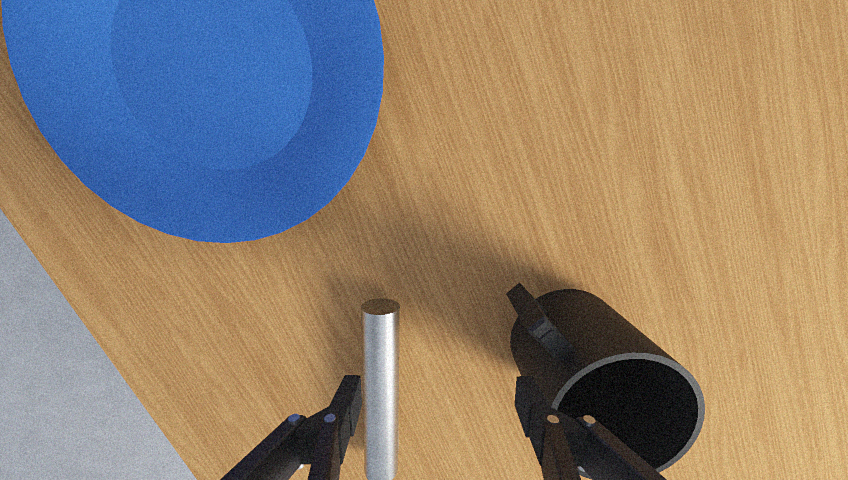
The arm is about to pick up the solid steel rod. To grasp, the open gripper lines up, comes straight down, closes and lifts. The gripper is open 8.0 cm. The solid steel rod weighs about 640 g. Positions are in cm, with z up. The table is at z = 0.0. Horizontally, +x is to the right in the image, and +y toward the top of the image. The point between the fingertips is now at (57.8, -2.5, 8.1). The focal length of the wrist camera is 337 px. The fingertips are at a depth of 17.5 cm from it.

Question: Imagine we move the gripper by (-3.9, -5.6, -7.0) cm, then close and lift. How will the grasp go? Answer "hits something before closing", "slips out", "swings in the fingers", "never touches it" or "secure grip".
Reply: secure grip

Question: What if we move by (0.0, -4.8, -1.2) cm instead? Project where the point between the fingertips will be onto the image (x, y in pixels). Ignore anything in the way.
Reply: (436, 447)

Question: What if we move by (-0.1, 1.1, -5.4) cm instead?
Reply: (434, 320)
